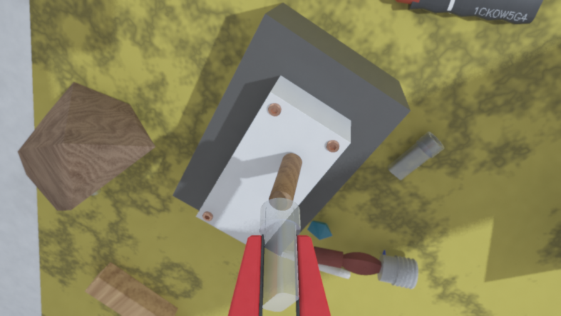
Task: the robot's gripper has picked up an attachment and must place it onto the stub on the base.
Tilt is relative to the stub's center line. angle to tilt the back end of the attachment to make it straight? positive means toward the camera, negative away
+11°

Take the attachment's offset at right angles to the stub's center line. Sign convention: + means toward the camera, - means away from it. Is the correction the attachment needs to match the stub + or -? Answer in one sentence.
The correction is -.

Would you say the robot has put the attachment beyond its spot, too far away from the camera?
No

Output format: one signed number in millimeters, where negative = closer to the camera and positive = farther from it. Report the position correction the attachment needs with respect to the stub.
4

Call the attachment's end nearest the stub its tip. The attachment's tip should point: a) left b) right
b

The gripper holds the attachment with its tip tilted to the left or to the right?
The tip is tilted to the left.

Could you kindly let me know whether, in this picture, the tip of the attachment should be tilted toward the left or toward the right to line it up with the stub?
The tip should be tilted toward the right.

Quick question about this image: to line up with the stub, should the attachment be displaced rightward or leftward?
It should be displaced leftward.

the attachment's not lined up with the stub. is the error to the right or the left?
to the right
